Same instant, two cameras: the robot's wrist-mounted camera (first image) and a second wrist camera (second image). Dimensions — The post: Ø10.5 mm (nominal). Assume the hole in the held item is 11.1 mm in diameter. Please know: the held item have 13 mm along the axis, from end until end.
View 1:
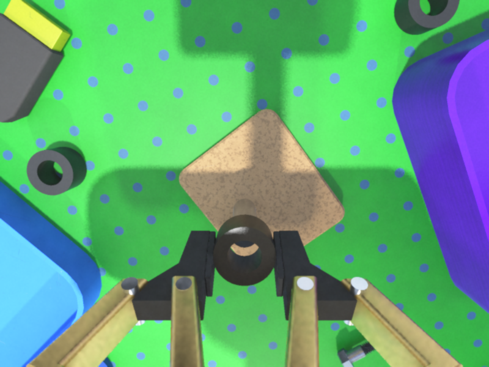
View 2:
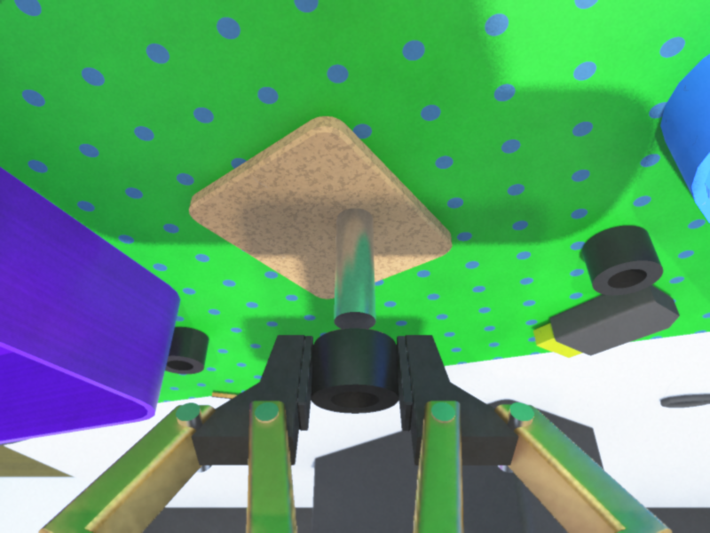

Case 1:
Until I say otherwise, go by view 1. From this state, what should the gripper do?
It's lined up and straight, so slide it straight on.
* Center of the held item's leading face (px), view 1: (244, 241)
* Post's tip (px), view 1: (244, 234)
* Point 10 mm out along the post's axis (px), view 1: (244, 244)
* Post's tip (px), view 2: (354, 321)
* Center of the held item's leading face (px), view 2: (355, 345)
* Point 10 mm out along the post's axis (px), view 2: (354, 359)
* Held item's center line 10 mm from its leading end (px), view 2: (355, 385)
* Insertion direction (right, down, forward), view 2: [0.00, -0.83, 0.56]
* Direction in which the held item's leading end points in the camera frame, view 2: [0.00, -0.83, 0.56]
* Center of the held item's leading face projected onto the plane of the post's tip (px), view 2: (355, 321)
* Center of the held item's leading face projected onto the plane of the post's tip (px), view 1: (244, 234)

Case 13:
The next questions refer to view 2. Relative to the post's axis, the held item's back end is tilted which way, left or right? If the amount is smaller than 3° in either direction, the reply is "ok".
ok
